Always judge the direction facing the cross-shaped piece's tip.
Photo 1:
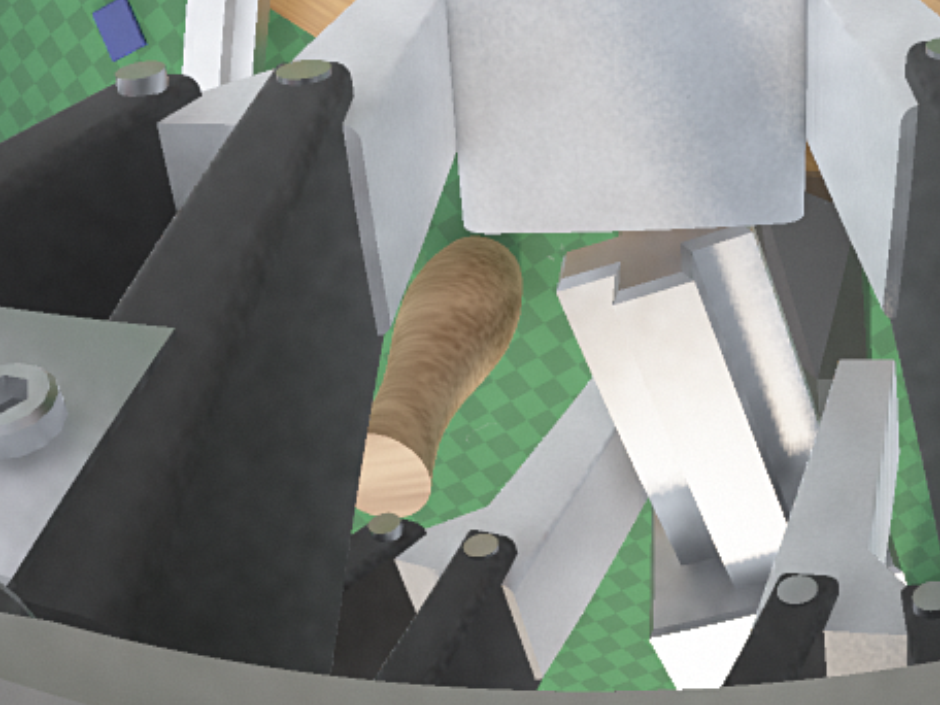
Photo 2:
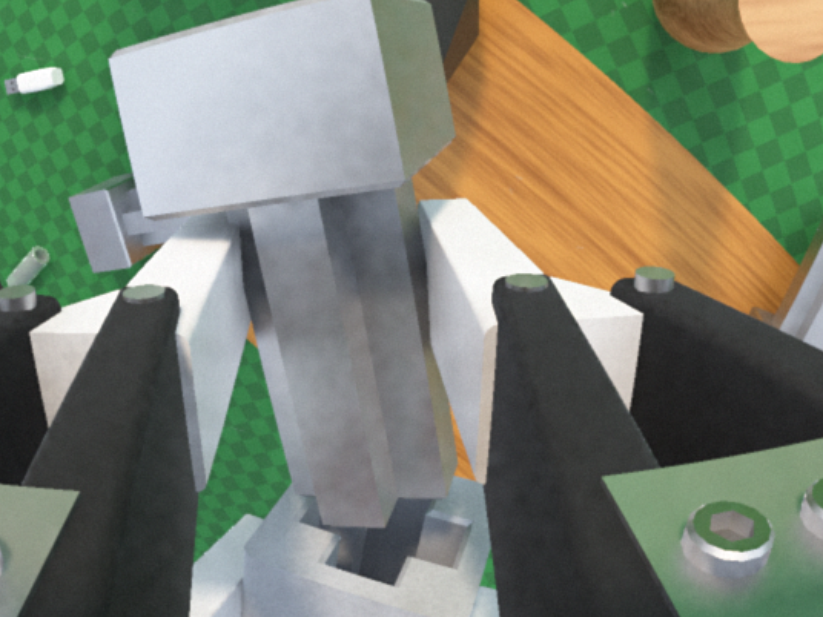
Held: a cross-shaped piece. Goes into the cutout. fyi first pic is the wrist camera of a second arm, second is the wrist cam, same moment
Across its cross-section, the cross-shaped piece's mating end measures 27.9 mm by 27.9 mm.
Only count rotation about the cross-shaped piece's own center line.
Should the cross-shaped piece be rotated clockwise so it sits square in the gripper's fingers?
Yes
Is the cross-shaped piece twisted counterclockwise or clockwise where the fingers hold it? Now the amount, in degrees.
Counterclockwise, 20 degrees
